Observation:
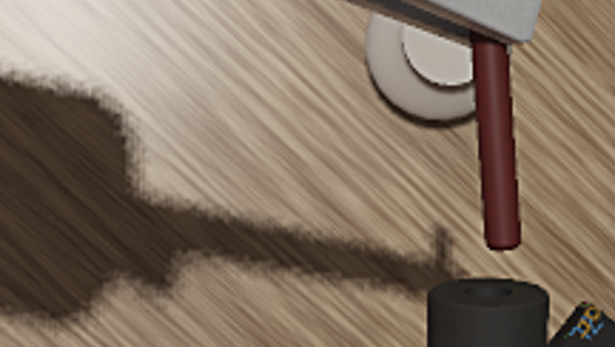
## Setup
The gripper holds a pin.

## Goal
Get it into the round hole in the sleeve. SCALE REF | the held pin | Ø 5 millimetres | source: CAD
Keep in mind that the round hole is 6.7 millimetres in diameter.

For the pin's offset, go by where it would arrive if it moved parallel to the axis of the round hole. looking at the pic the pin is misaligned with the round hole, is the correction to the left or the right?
to the left
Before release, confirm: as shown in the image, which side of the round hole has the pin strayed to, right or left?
Right
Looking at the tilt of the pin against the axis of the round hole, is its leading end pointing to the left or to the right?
right
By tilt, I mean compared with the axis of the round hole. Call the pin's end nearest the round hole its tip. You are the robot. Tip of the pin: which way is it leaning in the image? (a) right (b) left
a
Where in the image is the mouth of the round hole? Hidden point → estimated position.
[488, 291]
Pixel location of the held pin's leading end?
[503, 249]
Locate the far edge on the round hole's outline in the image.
[488, 285]
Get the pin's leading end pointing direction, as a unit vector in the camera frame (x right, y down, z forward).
[0.08, 0.99, 0.12]
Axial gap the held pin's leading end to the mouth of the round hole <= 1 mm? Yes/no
no
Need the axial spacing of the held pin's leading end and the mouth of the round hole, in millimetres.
6.6 mm
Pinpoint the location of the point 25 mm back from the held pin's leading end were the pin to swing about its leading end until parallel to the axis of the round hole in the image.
[506, 64]
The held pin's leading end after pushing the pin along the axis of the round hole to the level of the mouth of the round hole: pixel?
[503, 296]
